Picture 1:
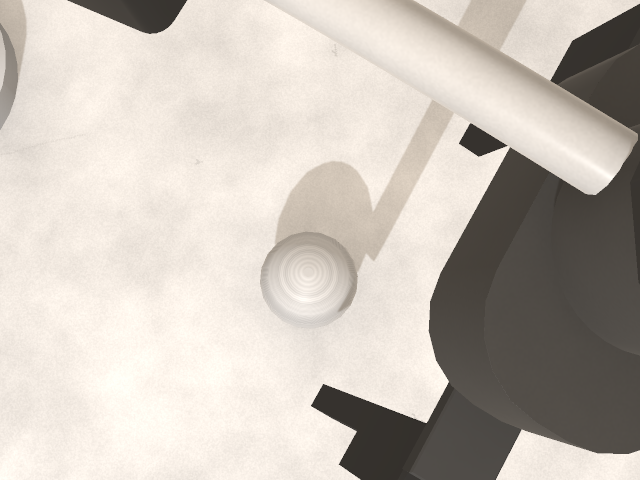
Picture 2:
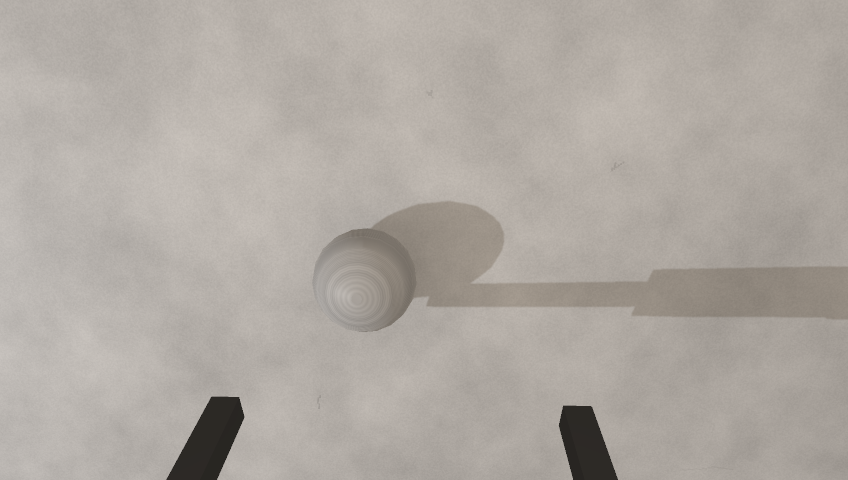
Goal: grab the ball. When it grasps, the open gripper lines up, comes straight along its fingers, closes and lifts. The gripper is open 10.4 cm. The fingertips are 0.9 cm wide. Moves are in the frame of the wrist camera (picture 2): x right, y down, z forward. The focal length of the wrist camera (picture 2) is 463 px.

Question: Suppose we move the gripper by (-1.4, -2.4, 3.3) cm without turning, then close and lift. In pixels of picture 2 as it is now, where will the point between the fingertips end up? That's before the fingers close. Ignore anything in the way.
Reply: (368, 318)

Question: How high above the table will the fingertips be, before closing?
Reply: 2.0 cm

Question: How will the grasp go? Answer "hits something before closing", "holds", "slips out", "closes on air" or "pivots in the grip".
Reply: slips out
